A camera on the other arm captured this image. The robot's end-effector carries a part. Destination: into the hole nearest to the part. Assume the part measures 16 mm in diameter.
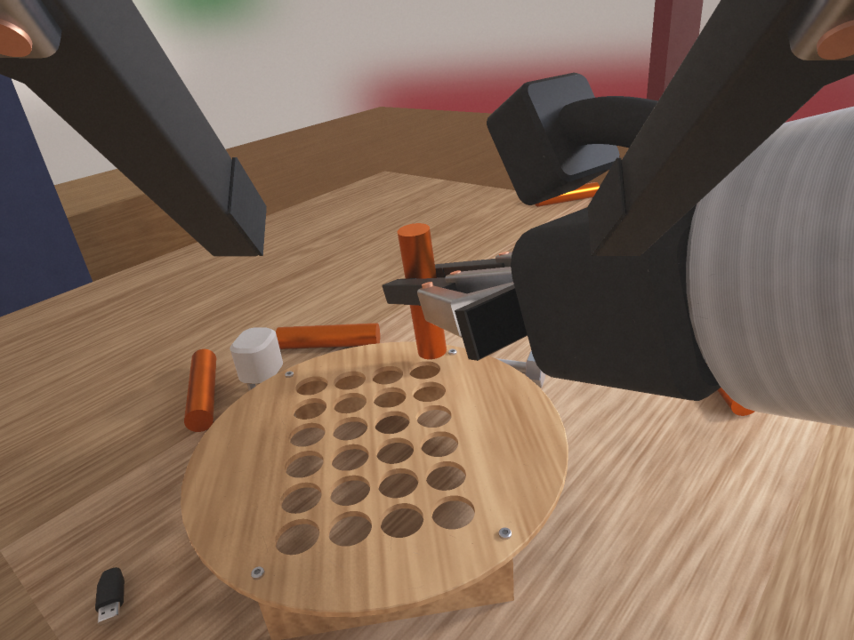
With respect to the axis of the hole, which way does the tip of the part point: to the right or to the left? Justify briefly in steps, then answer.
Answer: Tip at (432, 351)
50 mm back along its center line: (419, 270)
If it were straight, that would be at (424, 268)
The difference has a component of 4.6 px to the left
At about 1.97 px/mm, that's 4.6 / 1.97 = 2.3 mm
Its back end leans asin(2.3 / 50) = 3° that way, so its tip points to the right
Answer: Right

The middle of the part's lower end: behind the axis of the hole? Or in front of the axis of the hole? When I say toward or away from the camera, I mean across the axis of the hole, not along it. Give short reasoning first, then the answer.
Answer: Tip at (432, 351), hole at (424, 369)
Gap along the axis ≈ 9.3 mm
Pushed straight in, it lands at (433, 365)
Its miss has a component of 3.8 px away from the viewer
Scale that way ≈ 1.0 px/mm
Offset = 3.8 / 1.0 = 3.8 mm
Answer: Behind

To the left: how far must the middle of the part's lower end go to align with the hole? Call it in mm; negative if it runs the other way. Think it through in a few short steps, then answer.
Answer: Tip at (432, 351), hole at (424, 369)
Gap along the axis ≈ 9.3 mm
Pushed straight in, it lands at (433, 365)
Its miss has a component of 9.7 px to the right
Scale that way ≈ 1.8 px/mm
Offset = 9.7 / 1.8 = 5.4 mm
Answer: 5.4

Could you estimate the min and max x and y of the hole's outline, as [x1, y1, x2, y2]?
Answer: [408, 361, 440, 379]

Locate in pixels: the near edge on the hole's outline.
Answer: (425, 378)

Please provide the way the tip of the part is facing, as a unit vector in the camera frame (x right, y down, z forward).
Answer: [0.13, 0.85, 0.51]

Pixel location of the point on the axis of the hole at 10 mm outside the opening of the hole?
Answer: (422, 354)

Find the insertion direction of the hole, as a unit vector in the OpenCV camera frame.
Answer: [0.08, 0.87, 0.49]
